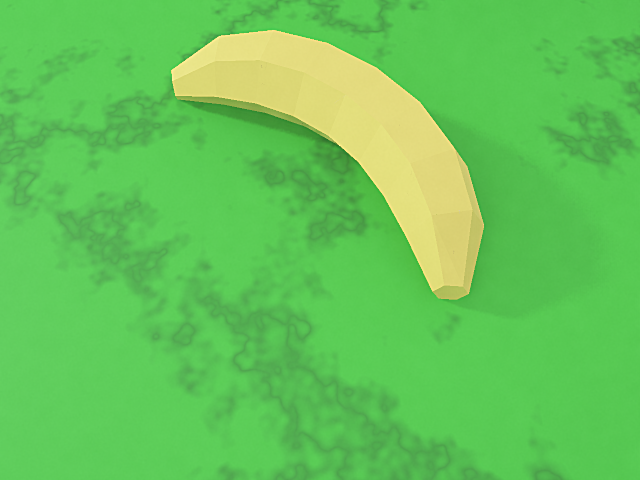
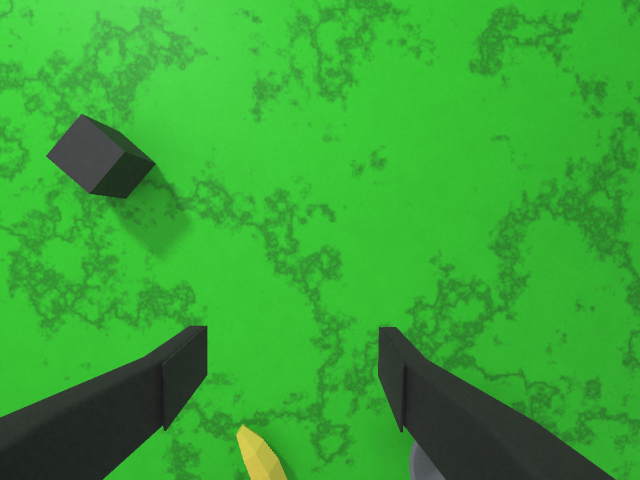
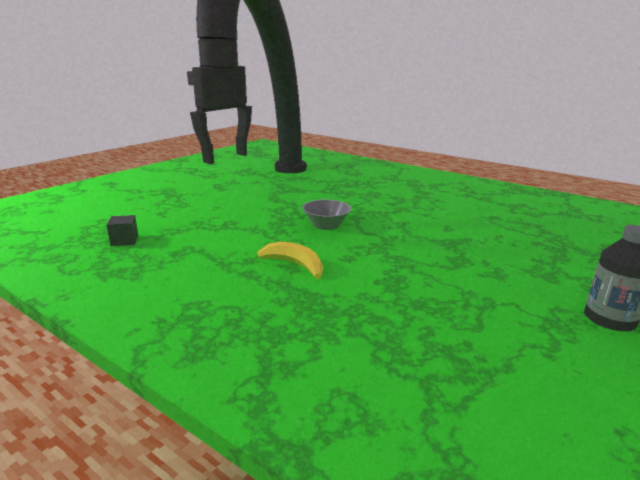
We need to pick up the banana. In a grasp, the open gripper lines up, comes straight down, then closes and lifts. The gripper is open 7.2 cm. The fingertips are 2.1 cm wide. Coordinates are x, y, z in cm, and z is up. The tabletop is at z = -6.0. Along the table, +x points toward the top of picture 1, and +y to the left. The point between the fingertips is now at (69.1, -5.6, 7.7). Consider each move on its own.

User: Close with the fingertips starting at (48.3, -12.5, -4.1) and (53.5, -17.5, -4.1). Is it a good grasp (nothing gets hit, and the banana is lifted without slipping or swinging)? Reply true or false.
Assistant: false

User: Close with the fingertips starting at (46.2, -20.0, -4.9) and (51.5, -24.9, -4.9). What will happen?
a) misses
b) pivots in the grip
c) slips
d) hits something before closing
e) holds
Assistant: c

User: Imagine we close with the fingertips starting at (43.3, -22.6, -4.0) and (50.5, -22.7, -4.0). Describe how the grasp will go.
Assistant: The fingers miss it, and close on air.

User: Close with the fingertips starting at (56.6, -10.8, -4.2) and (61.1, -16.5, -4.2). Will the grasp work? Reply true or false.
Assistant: false

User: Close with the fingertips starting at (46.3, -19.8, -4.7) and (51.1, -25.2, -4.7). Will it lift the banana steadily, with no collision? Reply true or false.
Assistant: false

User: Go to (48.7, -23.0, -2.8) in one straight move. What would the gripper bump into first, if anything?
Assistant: Nothing

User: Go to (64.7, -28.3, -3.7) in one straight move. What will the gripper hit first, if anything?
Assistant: The bowl

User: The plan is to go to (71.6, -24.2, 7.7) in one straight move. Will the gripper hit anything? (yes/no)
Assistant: no

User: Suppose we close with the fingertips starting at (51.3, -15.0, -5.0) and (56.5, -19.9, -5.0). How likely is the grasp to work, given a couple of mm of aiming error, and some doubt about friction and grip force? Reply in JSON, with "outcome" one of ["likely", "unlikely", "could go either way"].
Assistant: {"outcome": "likely"}

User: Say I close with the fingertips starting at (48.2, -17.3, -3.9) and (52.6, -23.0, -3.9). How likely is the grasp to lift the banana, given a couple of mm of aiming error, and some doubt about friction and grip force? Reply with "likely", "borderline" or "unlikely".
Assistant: borderline
